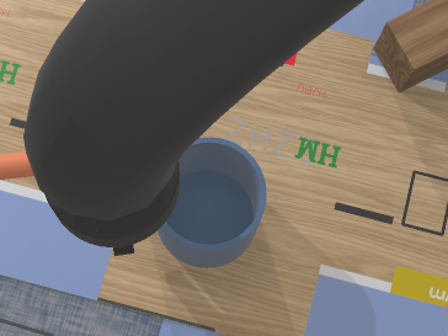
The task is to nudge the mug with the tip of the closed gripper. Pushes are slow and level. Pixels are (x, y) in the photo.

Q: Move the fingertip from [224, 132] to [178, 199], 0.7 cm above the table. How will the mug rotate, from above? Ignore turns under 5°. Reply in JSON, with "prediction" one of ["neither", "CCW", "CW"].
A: {"prediction": "CCW"}
